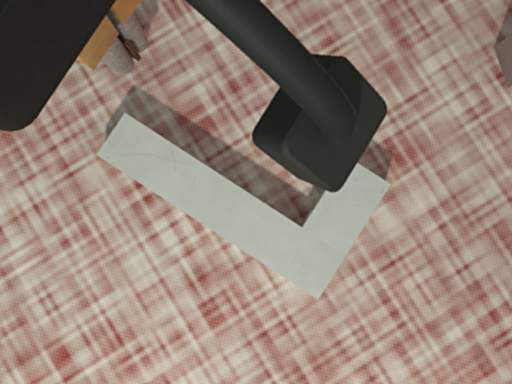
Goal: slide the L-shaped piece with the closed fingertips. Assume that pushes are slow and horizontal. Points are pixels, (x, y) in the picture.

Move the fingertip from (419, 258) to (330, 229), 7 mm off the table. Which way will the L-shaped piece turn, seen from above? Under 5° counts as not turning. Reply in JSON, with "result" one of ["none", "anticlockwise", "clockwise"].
{"result": "none"}
